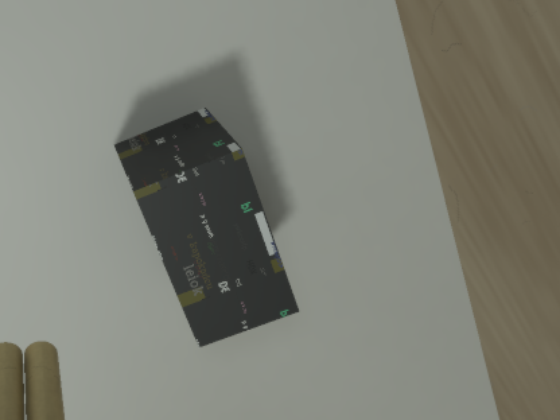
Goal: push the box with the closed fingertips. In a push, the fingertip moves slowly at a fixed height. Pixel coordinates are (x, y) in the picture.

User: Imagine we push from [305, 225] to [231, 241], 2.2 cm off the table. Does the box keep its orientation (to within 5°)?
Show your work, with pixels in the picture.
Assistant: In the picture, it goes mostly left.
The center of mass is at [202, 224].
The push's line passes below the center of mass.
Pushing left, below the center of mass, turns it clockwise.
Answer: No
